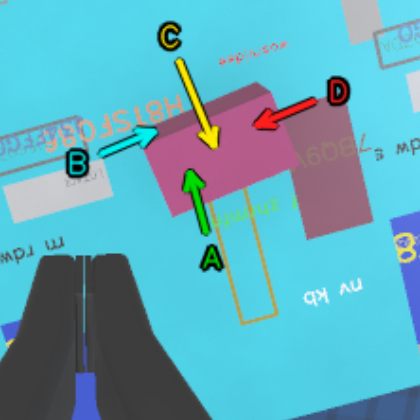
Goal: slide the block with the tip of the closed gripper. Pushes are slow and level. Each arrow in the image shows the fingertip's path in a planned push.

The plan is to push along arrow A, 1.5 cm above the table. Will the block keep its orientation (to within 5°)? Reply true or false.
false
